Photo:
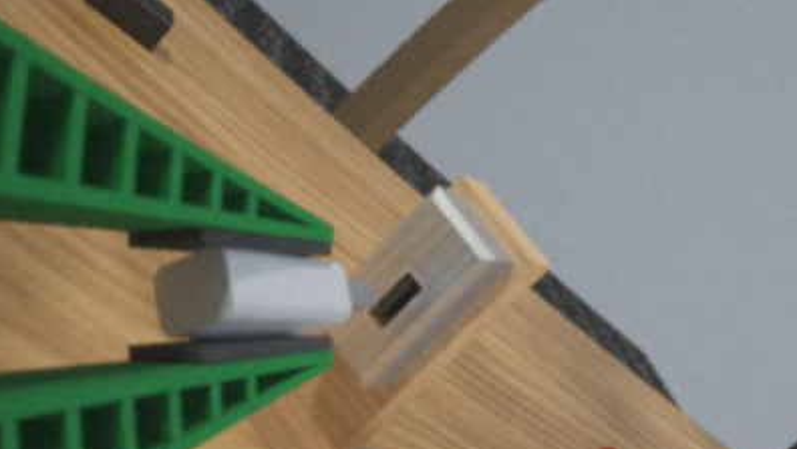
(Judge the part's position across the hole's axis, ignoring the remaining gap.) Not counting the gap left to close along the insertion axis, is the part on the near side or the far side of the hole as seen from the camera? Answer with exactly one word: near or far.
far
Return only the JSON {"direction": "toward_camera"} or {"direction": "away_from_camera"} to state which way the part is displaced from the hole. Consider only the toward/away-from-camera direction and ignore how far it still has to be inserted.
{"direction": "away_from_camera"}
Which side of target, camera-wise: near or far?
Far.
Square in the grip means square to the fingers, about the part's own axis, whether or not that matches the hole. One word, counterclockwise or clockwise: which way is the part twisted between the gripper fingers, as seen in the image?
counterclockwise
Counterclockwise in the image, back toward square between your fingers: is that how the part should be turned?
No
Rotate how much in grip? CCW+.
-15°
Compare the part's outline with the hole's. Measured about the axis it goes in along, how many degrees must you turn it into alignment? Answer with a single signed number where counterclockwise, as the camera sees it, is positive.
+26 degrees
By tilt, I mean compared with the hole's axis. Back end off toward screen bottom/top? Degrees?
Toward screen top, 2°
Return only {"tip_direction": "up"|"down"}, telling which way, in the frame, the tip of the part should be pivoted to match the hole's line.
{"tip_direction": "up"}
